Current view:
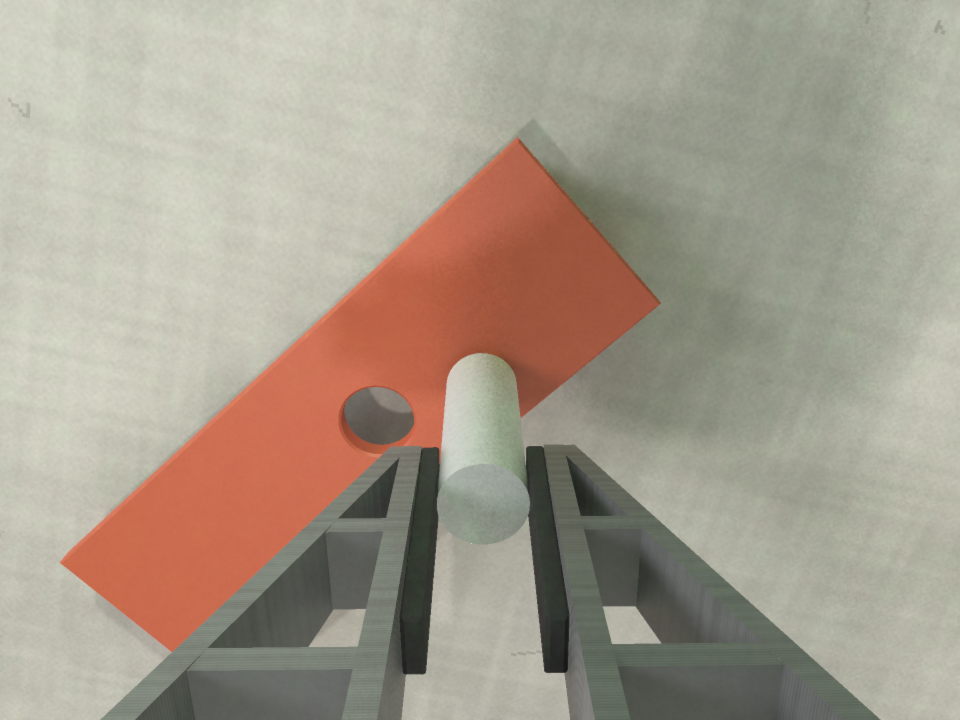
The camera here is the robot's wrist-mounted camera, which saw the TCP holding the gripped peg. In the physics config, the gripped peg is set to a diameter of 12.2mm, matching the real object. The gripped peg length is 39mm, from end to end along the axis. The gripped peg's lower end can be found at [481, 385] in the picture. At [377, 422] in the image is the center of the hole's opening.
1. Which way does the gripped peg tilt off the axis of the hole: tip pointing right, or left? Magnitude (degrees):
Left, 1 degree

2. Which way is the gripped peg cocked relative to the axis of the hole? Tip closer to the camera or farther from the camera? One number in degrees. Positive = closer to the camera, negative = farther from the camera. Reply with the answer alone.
+2

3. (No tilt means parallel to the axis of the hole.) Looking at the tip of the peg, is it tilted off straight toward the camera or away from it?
Toward

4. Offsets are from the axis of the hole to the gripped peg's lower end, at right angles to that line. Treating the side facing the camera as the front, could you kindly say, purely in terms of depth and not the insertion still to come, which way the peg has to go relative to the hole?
Toward the back

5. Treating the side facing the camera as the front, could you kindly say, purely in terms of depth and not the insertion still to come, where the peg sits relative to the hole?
In front of it
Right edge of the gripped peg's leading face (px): [515, 391]
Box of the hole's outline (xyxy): [341, 388, 413, 455]
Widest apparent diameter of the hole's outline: 74 px
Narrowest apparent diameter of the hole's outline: 66 px
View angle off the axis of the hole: 25 degrees
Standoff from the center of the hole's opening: 1 mm
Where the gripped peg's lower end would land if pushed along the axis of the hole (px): [481, 383]
